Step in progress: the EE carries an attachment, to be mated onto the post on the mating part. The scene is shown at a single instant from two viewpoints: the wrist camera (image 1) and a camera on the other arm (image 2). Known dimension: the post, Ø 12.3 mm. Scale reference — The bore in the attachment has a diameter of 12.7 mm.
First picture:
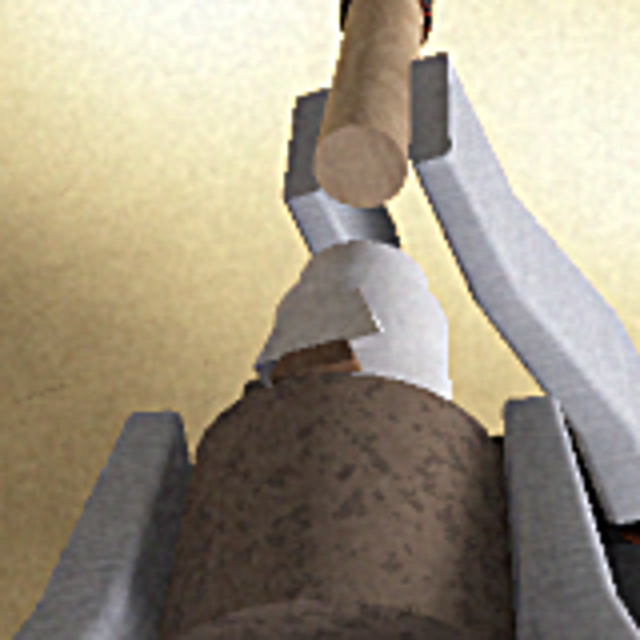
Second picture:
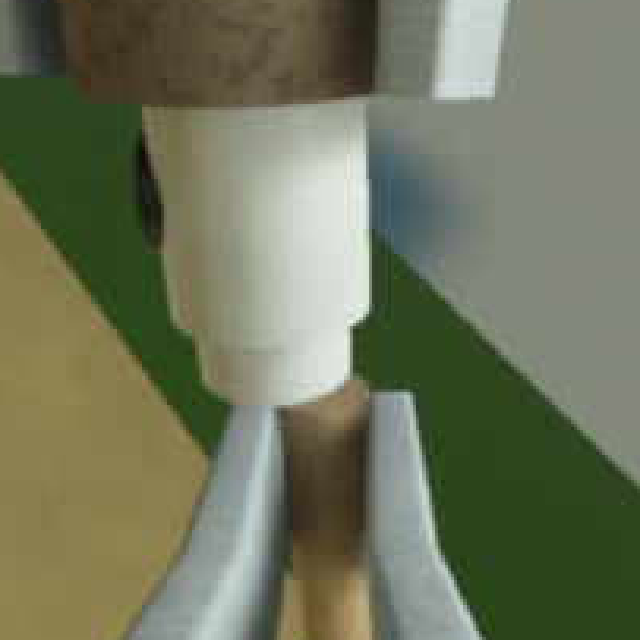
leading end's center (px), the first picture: (363, 291)
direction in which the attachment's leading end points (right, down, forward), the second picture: [0.01, 0.89, 0.45]
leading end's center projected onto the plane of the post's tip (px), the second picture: (284, 438)
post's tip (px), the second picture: (322, 390)
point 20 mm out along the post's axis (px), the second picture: (310, 248)

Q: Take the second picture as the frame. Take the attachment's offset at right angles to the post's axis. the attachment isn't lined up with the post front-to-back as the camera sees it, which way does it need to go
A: back, away from the camera

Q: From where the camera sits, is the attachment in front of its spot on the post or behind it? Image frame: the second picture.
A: in front
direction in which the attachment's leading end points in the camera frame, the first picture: [-0.01, -0.68, 0.73]
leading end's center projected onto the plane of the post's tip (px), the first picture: (368, 250)

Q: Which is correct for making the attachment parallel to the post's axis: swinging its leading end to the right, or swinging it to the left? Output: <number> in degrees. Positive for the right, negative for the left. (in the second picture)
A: +1

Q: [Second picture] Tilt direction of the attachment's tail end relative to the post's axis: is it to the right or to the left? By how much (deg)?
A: right, 1°
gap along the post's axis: 9 mm
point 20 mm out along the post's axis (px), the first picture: (345, 257)
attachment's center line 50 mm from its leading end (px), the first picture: (341, 614)

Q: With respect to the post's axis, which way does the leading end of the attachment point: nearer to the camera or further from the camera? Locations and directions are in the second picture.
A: further

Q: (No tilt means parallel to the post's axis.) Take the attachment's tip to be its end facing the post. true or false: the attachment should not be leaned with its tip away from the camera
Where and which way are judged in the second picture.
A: true
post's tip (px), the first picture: (360, 168)
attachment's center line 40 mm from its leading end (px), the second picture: (246, 3)
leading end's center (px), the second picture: (276, 370)
